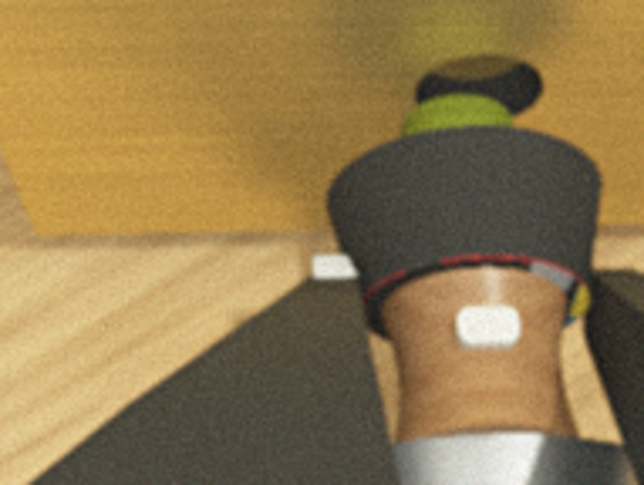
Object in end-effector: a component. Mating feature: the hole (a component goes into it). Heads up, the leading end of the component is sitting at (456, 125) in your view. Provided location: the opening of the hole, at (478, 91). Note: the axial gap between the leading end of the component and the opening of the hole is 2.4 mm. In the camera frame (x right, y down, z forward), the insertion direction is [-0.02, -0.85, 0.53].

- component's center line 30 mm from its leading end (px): (483, 419)
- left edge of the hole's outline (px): (414, 98)
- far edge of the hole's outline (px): (481, 126)
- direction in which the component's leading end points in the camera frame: [-0.02, -0.85, 0.53]
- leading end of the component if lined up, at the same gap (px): (480, 112)
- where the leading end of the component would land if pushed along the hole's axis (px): (454, 105)
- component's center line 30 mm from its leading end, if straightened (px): (482, 420)

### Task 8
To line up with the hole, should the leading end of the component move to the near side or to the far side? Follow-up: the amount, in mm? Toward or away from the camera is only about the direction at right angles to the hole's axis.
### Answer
near side, 1.9 mm

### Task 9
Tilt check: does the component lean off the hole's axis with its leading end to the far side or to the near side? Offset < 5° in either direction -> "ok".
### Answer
ok
